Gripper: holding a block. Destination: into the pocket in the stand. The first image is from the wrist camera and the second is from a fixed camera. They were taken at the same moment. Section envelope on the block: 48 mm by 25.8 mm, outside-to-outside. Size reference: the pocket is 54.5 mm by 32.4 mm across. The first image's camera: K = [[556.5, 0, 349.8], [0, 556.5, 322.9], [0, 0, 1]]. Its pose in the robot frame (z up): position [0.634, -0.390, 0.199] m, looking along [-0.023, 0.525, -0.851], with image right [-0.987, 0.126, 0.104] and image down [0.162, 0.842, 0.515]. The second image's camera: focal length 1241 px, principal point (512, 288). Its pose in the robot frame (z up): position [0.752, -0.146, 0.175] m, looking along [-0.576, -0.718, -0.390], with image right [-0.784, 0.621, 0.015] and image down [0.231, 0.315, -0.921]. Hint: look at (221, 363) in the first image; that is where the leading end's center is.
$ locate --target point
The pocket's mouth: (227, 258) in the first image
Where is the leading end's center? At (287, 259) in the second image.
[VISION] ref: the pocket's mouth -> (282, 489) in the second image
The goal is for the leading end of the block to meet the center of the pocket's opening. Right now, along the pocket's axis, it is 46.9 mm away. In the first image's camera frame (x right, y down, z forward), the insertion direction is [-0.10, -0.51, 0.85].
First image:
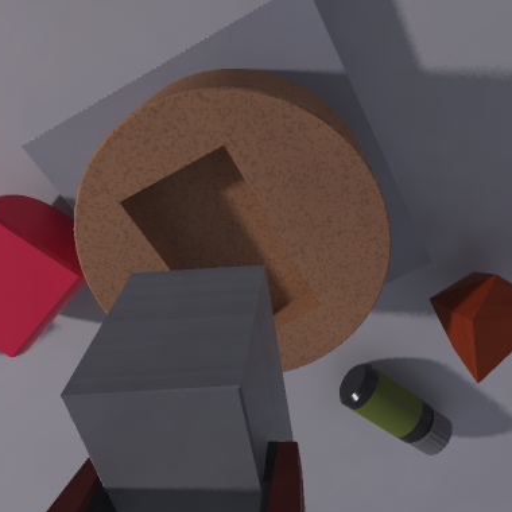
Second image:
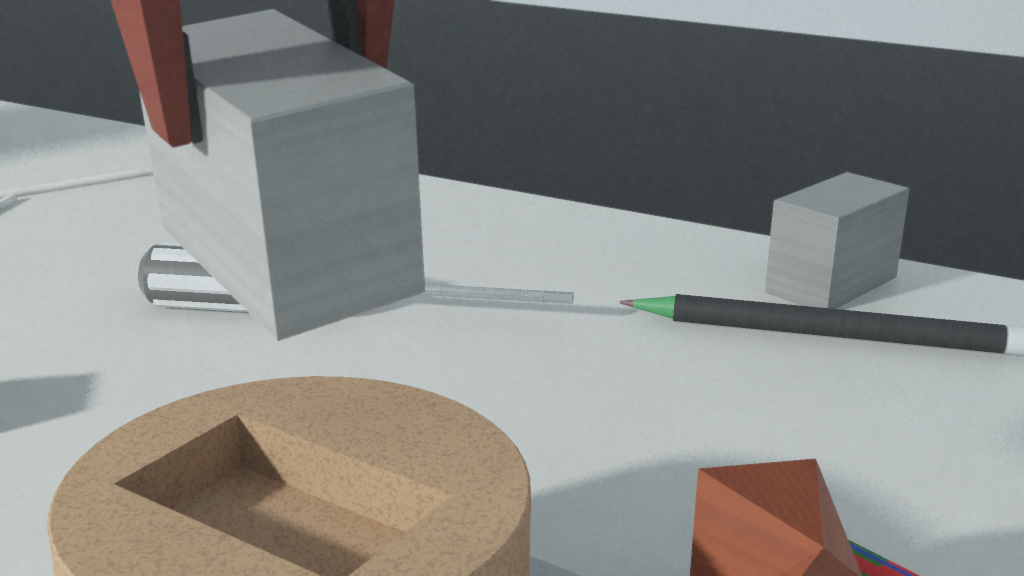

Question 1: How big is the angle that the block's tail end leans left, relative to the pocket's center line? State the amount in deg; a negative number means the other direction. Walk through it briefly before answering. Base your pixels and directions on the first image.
Leading end at (221, 363)
30 mm back along its center line: (194, 473)
If it were straight, that would be at (205, 463)
The difference has a component of 10.0 px left
At about 5.91 px/mm, that's 10.0 / 5.91 = 1.7 mm
Its tail end leans asin(1.7 / 30) = 3° that way, so its leading end points right
Answer: 3
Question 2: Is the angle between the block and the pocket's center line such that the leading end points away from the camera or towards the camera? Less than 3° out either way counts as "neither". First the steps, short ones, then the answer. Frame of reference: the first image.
If it were straight, the block would be seen about 35° from end-on
It's seen about 41° from end-on
Its tail end leans 41 - 35 = 6° away from the camera, so its leading end points towards the camera
Answer: Towards
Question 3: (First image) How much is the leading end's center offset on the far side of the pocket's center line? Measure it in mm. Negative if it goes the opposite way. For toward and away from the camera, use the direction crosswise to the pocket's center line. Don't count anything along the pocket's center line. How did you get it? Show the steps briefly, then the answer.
The first image: leading end at (221, 363), pocket at (227, 258)
The second image: leading end at (287, 259), pocket at (282, 489)
Let g be the gap along the axis, d the offset away from the first image's camera, and s the offset to the right in the first image
s ≈ 3.1 mm
In the first image it looks 22.8 mm out along the axis: 0.42 g + 0.91 d - 0.02 s = 22.8
In the second image it looks 38.3 mm out along the axis: 0.85 g - 0.53 d + 0.04 s = 38.3
Solving: g = 47.0 mm, d = 3.4 mm
Answer: 3.4
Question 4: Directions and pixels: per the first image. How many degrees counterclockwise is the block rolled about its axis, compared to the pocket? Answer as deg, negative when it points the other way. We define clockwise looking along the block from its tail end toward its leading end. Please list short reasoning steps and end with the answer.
Across its leading end, its midline runs from (165, 366) to (278, 360)
Matched to the pocket, that would run from (174, 383) to (271, 343)
So it's rolled about 23° clockwise
Answer: -23
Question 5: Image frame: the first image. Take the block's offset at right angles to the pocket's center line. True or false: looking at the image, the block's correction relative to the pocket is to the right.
False
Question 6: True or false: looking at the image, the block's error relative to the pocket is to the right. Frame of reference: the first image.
True
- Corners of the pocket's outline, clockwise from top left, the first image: (119, 202), (223, 145), (321, 306), (230, 350)
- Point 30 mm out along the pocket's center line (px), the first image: (217, 309)
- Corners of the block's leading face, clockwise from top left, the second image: (165, 229), (293, 195), (421, 293), (279, 340)
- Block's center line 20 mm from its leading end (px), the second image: (274, 150)
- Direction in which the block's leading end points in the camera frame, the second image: [0.01, 0.88, 0.48]
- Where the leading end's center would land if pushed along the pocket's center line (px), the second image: (301, 496)
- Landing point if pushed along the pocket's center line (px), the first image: (236, 270)
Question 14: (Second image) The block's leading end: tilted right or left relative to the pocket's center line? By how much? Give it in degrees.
3° right
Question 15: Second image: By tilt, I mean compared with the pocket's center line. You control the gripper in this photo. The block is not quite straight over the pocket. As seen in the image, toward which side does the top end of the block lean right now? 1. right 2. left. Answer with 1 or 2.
2
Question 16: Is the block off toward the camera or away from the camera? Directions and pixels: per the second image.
toward the camera
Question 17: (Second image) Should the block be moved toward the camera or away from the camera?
away from the camera
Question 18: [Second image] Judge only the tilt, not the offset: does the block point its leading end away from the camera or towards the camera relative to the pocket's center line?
Away
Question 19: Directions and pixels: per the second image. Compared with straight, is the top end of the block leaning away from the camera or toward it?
Toward
